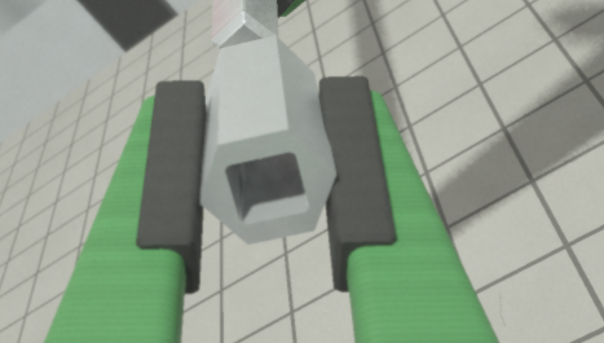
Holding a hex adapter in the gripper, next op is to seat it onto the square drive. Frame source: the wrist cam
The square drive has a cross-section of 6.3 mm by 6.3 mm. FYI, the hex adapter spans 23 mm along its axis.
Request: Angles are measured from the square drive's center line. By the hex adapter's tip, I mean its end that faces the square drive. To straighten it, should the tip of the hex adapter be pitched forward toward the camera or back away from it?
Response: The tip should be pitched forward toward the camera.
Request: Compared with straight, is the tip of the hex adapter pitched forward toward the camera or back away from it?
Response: The tip is pitched back away from the camera.
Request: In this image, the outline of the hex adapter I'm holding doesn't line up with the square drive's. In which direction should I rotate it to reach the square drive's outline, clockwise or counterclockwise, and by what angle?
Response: Counterclockwise, 34°.
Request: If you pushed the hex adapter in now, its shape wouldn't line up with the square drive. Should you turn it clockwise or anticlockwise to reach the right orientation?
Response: Turn it anticlockwise.
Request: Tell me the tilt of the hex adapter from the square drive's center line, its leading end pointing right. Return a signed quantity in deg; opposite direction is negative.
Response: -1
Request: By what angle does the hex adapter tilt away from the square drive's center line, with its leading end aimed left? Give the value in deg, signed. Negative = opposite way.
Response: 1
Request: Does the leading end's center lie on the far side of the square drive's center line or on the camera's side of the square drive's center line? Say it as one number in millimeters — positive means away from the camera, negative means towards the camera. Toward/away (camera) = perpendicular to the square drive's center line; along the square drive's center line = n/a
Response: 0.4
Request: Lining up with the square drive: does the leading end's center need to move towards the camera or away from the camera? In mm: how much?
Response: towards, 0.4 mm
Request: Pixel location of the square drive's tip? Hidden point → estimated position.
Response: (244, 44)
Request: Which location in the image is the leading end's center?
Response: (259, 84)
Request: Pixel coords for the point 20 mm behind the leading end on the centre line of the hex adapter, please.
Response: (265, 170)
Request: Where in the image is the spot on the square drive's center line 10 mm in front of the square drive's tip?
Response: (244, 95)
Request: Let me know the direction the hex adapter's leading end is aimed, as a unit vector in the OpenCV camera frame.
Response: [0.01, -0.43, 0.90]
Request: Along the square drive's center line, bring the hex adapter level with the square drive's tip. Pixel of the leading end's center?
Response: (258, 47)
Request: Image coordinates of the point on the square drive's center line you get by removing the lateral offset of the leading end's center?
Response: (244, 81)
